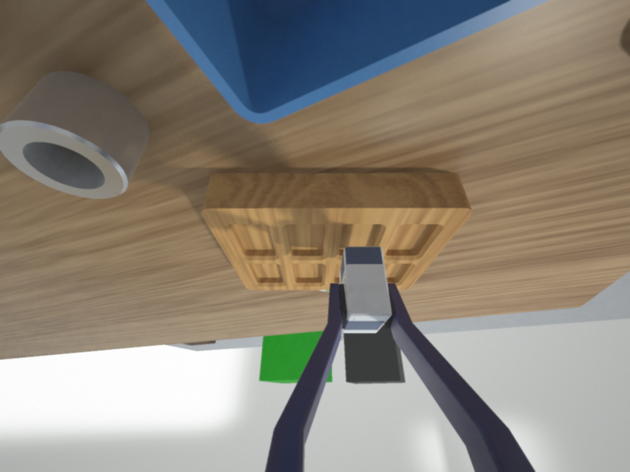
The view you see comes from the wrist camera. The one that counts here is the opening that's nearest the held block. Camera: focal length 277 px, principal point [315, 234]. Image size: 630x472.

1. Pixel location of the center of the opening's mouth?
[358, 244]
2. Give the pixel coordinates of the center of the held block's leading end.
[358, 261]
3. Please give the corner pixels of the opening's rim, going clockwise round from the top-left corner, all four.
[343, 226], [382, 226], [370, 258], [337, 258]
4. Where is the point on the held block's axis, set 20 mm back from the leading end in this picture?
[362, 298]
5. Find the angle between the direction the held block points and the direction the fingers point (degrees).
23
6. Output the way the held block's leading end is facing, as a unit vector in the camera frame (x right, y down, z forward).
[0.00, -0.85, 0.52]
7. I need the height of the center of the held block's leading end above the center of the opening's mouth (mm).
10.4
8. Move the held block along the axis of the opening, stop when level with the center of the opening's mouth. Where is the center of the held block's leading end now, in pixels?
[357, 244]
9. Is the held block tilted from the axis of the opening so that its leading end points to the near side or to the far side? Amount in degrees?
0°
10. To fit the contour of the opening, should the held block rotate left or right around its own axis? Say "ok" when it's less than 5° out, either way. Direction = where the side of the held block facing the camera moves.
ok
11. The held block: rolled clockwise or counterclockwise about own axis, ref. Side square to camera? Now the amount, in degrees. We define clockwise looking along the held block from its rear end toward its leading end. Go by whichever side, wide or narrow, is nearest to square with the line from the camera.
10° clockwise
